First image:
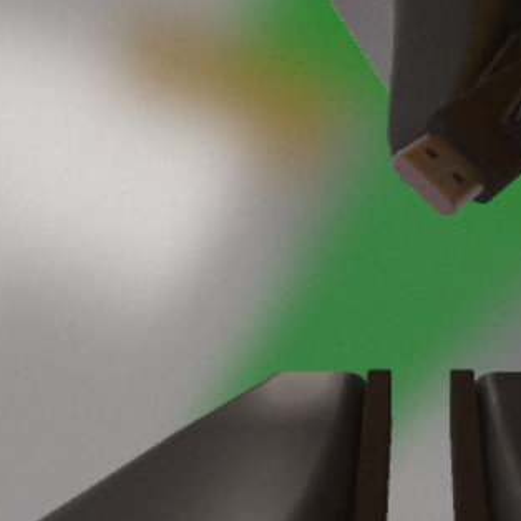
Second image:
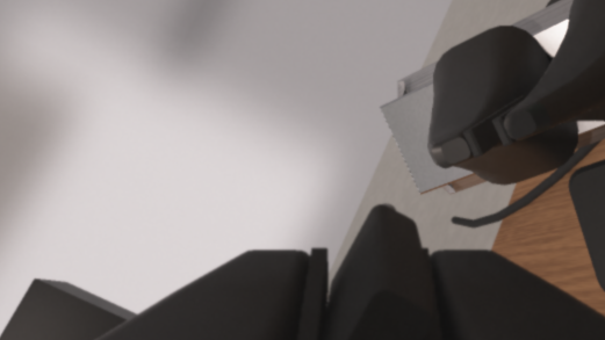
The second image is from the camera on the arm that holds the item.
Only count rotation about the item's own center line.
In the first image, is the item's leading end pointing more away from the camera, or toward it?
toward
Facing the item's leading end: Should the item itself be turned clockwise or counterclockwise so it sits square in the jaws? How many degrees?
clockwise, 28°
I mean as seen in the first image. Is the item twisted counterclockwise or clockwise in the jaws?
counterclockwise
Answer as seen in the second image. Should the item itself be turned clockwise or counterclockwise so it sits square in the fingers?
counterclockwise
